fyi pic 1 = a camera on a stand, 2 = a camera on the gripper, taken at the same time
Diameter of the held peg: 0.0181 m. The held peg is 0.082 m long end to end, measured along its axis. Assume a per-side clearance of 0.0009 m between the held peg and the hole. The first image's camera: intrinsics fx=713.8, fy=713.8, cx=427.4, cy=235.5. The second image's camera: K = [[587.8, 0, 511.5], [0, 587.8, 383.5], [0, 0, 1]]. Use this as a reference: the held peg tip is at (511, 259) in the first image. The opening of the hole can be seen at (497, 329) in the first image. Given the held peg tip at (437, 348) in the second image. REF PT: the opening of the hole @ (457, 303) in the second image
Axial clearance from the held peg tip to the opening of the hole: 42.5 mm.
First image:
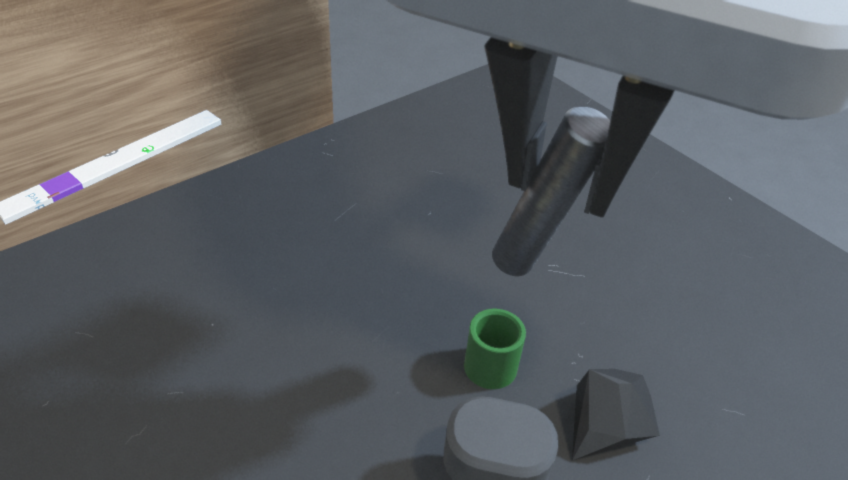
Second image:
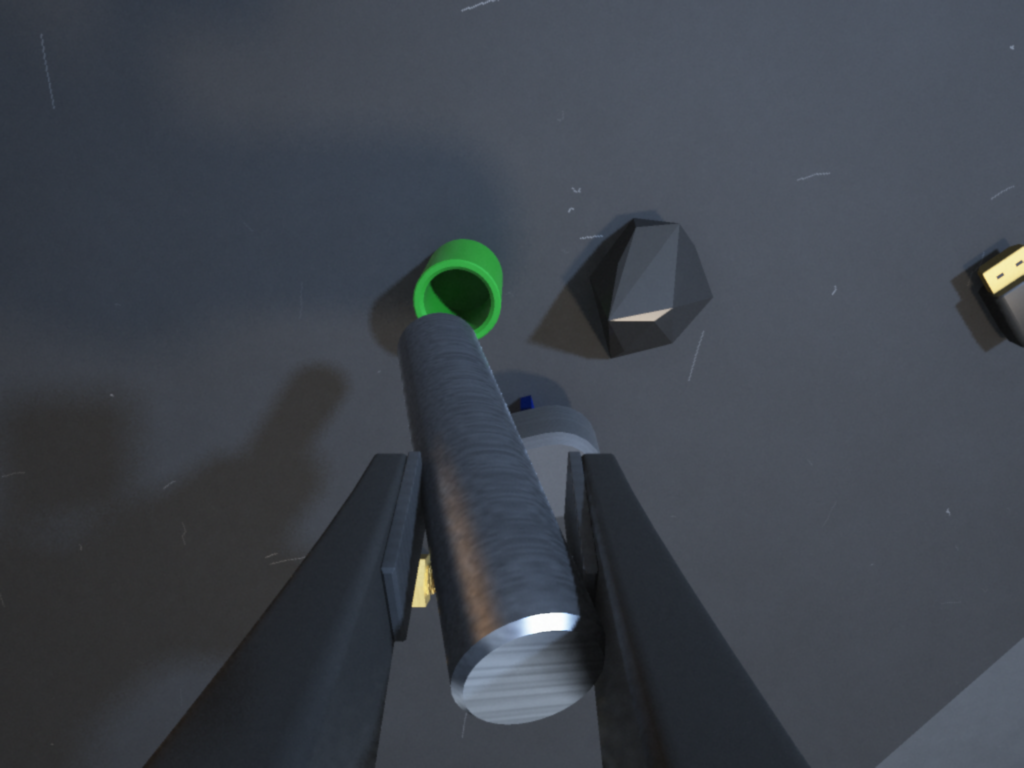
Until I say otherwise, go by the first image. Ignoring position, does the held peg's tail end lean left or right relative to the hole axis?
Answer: right
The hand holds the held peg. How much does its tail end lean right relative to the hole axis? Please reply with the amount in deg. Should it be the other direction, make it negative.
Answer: 12.1
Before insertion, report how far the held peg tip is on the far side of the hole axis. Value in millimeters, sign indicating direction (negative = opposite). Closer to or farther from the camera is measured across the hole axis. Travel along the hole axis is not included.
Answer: 3
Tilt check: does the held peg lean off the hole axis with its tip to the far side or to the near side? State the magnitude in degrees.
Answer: far side, 8.5 deg
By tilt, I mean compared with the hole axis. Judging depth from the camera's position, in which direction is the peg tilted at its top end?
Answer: Toward the camera's position
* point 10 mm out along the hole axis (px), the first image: (500, 315)
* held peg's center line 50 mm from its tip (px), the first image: (555, 184)
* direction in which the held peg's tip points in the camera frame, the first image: [-0.23, 0.57, 0.79]
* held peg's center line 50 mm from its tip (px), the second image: (479, 491)
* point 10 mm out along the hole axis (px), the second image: (453, 314)
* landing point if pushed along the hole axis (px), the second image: (454, 293)
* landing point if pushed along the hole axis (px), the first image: (499, 324)
